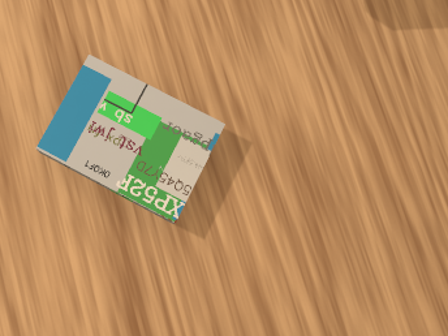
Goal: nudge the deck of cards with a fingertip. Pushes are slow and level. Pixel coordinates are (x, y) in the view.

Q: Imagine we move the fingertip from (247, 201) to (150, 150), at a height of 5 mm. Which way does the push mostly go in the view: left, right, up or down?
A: left

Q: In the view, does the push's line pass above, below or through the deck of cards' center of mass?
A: Through it

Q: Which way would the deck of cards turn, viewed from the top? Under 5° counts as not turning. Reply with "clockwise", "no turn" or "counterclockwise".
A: no turn
